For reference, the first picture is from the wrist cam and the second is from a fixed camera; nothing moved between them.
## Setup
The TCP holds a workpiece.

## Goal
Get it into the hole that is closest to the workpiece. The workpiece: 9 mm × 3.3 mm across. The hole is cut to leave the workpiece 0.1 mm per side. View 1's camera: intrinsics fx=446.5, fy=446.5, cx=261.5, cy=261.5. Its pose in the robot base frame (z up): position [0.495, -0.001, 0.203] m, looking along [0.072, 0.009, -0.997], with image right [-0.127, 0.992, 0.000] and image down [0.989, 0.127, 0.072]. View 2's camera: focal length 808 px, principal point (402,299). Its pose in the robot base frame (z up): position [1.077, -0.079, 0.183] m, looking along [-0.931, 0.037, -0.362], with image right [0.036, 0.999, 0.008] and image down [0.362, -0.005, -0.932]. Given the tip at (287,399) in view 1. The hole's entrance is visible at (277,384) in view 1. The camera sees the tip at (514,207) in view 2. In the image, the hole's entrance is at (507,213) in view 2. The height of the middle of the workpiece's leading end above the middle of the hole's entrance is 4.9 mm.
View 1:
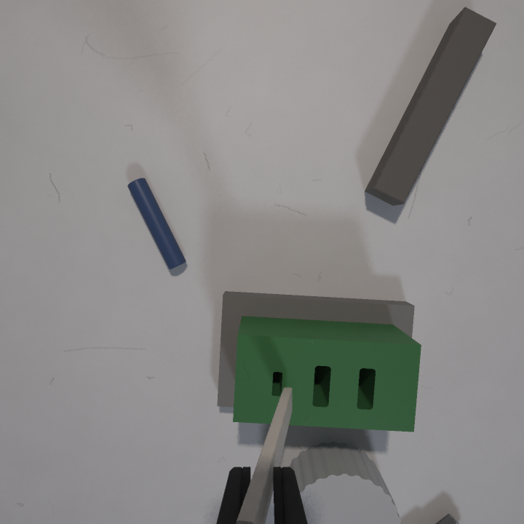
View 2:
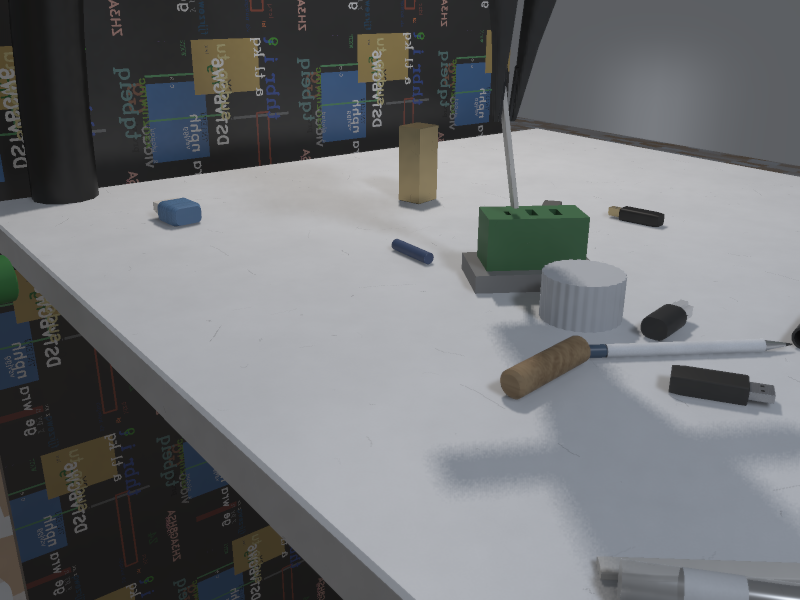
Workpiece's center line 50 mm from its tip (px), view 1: (270,460)
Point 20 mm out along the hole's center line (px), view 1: (279,405)
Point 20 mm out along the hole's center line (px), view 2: (509,183)
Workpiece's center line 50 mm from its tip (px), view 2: (506,132)
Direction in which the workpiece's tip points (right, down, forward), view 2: [0.15, 0.94, 0.31]
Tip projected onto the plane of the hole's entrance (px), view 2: (514,214)
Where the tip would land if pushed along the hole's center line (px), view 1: (287,394)
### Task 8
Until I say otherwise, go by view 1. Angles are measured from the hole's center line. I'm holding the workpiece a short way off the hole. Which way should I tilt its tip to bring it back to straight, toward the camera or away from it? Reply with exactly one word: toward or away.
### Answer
toward
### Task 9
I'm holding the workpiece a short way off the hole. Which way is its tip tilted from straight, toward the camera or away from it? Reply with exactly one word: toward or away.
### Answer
away
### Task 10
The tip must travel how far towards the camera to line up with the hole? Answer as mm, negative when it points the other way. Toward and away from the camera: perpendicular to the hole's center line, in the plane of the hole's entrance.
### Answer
4.5
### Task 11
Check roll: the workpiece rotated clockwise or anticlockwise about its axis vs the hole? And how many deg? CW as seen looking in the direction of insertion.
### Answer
Anticlockwise, 3°
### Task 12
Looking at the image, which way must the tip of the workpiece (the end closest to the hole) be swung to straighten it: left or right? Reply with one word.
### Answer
left
